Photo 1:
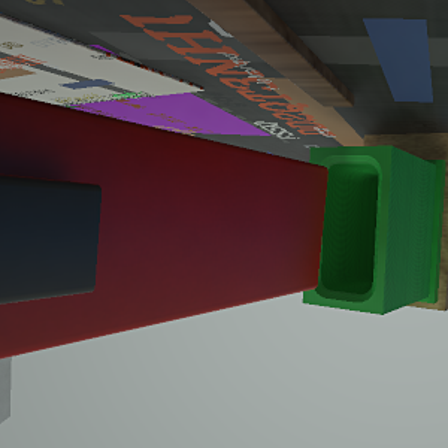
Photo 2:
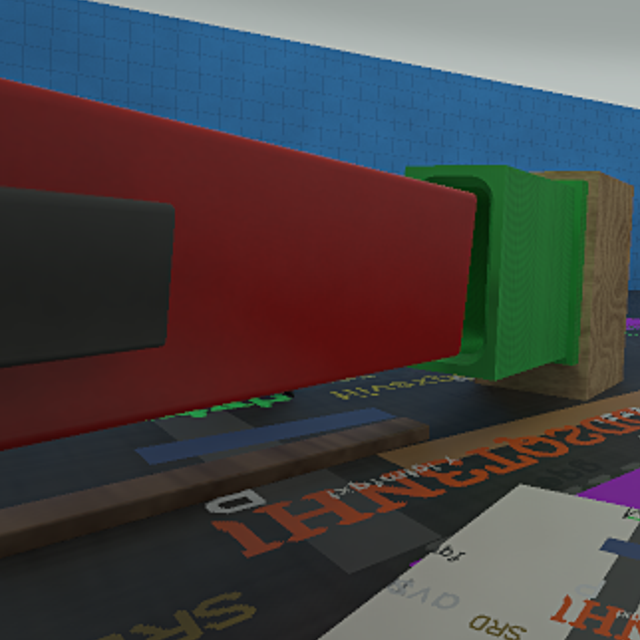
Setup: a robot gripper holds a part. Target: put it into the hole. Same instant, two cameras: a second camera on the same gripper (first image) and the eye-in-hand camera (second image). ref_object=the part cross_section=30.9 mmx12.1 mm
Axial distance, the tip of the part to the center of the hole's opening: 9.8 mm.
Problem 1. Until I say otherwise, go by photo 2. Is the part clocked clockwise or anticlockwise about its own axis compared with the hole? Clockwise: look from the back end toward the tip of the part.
Clockwise

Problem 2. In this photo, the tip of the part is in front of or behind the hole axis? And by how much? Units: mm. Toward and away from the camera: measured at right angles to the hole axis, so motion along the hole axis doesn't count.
In front, 6.0 mm

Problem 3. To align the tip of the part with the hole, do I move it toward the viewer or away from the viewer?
Away
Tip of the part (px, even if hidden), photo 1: x=304, y=226
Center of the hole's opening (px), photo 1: x=345, y=228
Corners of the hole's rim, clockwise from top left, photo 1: x=322, y=162, x=376, y=162, x=368, y=296, x=316, y=289
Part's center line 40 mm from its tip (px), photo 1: x=165, y=225
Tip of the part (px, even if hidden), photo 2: x=444, y=272
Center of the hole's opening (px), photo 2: x=448, y=269
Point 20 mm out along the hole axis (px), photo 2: x=382, y=269
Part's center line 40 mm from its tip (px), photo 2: x=259, y=268
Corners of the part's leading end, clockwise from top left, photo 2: x=430, y=194, x=475, y=198, x=458, y=351, x=414, y=342
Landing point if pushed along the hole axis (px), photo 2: x=472, y=271
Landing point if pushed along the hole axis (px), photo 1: x=326, y=226
